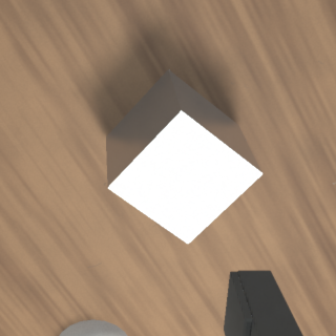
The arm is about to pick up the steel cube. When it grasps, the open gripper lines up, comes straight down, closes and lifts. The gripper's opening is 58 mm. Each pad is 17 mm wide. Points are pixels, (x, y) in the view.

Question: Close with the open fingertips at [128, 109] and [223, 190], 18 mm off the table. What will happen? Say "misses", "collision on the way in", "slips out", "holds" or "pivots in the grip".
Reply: holds
